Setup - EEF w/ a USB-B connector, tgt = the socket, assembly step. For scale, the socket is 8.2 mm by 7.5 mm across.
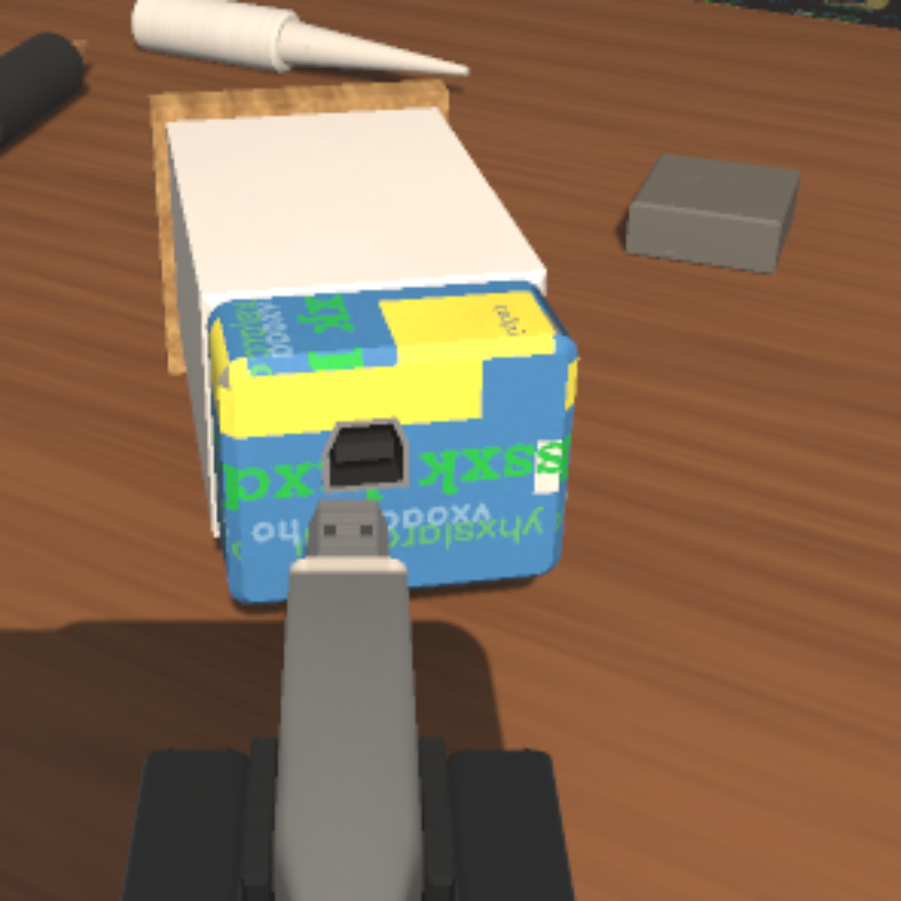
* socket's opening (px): [366, 455]
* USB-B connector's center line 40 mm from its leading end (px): [348, 813]
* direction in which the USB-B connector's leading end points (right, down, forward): [0.00, -0.52, 0.86]
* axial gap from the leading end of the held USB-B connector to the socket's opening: 14.5 mm
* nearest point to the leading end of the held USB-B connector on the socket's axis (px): [391, 527]
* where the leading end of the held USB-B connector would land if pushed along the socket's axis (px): [326, 455]

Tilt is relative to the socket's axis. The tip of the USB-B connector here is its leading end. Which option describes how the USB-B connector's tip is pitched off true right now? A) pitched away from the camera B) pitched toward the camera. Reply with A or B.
A

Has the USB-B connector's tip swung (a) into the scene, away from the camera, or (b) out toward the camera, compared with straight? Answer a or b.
a

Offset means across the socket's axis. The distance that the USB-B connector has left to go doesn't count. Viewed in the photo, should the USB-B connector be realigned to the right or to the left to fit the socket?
Right

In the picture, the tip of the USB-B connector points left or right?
right

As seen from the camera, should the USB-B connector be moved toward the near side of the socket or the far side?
far
